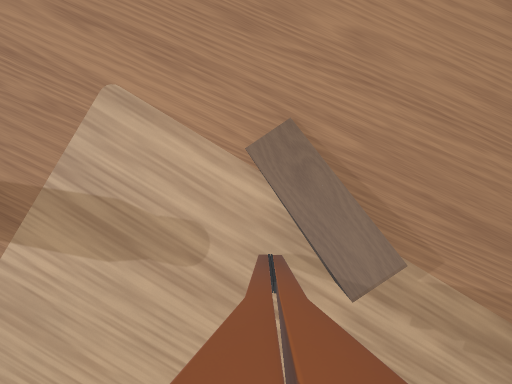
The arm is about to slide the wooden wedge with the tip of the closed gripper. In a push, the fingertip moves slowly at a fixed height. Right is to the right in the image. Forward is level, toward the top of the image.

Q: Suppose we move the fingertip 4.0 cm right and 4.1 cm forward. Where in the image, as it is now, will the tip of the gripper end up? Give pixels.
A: (326, 200)

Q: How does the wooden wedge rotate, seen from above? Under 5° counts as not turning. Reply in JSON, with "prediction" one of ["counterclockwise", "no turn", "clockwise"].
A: {"prediction": "clockwise"}
